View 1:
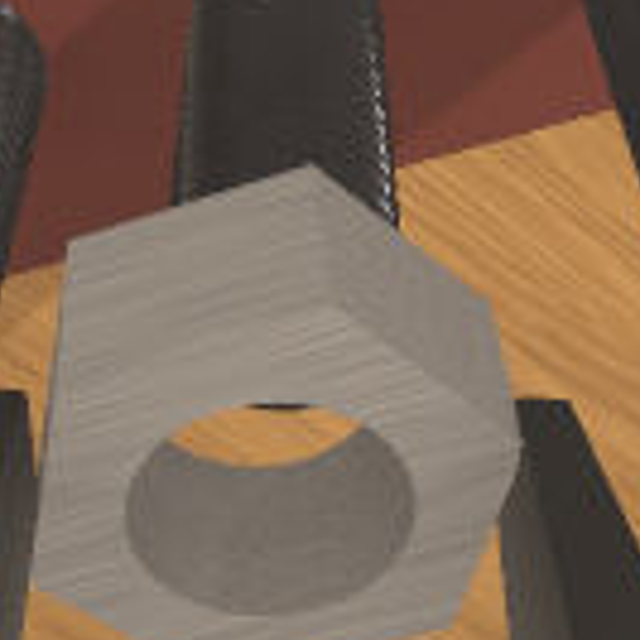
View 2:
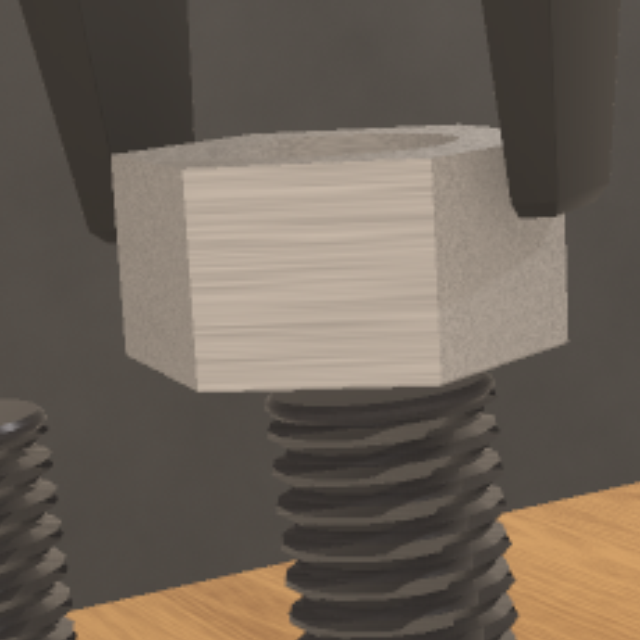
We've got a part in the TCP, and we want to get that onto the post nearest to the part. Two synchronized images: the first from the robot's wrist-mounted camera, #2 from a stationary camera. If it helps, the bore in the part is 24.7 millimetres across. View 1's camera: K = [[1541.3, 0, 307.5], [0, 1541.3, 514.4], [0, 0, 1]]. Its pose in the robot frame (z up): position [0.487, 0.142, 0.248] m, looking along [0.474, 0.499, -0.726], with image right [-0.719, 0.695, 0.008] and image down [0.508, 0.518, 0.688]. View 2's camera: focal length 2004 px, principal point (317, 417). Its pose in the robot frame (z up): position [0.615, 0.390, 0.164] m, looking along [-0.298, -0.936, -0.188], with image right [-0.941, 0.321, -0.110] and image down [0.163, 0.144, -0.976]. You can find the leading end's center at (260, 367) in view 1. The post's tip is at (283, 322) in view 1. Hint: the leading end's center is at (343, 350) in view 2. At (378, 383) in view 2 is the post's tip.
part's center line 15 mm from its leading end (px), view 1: (267, 474)
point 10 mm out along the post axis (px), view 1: (283, 388)
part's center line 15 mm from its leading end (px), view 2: (335, 200)
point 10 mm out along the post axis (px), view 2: (367, 284)
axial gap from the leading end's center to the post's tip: 3.9 mm
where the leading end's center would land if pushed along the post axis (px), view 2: (348, 388)
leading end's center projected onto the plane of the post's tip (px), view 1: (260, 342)
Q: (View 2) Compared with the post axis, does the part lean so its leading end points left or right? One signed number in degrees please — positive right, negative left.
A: -3
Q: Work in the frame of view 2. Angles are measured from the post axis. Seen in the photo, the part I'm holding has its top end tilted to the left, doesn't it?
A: No
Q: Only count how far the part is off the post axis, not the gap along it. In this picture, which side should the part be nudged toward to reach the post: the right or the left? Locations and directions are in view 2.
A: It should be nudged toward the right.
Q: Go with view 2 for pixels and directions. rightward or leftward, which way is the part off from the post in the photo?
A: leftward
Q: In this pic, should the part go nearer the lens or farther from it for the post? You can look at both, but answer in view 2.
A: Farther
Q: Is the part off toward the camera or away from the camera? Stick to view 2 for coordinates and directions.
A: toward the camera
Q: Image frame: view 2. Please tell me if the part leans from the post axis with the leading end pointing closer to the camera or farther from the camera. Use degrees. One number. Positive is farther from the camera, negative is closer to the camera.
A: +1
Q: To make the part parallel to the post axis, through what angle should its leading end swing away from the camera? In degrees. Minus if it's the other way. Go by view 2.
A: -1
